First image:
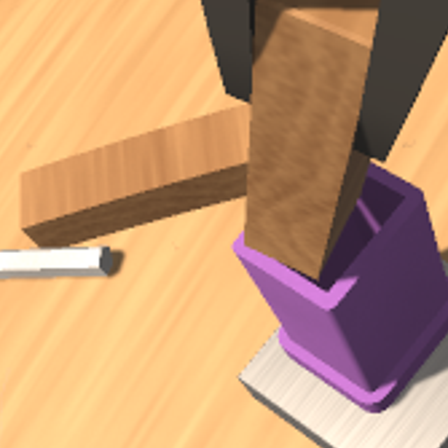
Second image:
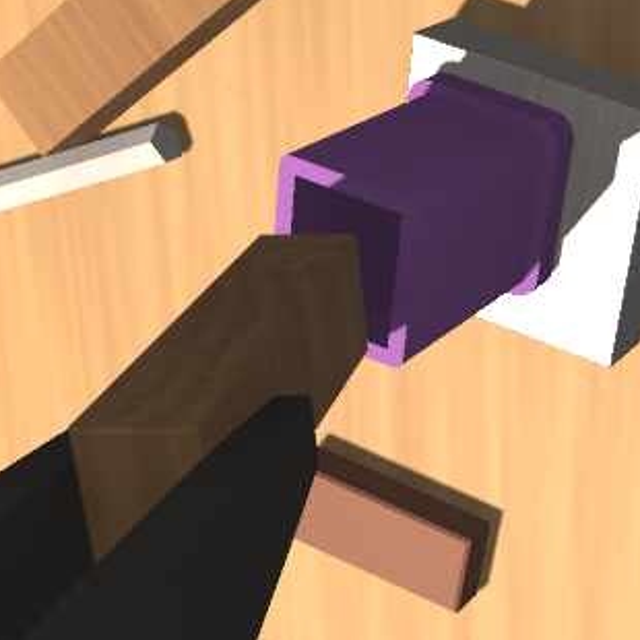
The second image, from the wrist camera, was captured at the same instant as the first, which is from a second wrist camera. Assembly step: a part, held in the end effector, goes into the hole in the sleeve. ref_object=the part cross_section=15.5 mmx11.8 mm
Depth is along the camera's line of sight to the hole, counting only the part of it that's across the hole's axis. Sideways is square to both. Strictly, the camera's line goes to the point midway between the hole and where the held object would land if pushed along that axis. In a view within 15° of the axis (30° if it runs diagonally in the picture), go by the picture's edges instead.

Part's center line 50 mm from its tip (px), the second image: (182, 456)
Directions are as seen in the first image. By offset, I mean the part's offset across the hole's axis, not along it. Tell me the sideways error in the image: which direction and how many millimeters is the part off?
Left, 3 mm
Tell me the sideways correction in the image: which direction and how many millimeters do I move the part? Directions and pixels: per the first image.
Right, 3 mm
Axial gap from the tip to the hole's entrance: 0.004 m
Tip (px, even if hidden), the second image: (316, 291)
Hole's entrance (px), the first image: (326, 220)
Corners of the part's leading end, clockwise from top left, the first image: (290, 166), (356, 196), (315, 276), (247, 245)
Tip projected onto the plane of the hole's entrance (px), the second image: (332, 282)
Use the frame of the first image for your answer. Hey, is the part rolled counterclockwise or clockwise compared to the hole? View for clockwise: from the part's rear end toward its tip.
Counterclockwise
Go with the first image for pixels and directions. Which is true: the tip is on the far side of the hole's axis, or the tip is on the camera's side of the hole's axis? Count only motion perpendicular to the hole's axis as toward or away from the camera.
Camera's side
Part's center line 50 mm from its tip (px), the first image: (337, 27)
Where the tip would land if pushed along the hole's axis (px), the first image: (308, 232)
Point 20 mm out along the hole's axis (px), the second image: (244, 317)
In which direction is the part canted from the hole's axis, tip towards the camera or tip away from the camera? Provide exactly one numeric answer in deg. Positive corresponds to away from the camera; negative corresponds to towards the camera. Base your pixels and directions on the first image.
+14
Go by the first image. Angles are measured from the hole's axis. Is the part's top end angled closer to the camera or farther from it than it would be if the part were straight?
It's angled closer to the camera.
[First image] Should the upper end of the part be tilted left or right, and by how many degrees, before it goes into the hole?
Left, 15 degrees
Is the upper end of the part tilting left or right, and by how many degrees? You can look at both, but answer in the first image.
Right, 15 degrees
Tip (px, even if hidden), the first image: (302, 220)
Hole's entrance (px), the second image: (341, 263)
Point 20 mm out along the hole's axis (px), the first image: (292, 145)
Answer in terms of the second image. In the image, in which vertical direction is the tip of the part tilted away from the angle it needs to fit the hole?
Up
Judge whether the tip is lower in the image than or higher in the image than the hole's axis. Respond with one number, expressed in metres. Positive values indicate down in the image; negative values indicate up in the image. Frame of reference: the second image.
+0.002
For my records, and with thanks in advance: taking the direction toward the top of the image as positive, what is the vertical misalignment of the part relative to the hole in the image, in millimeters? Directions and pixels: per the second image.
-2 mm
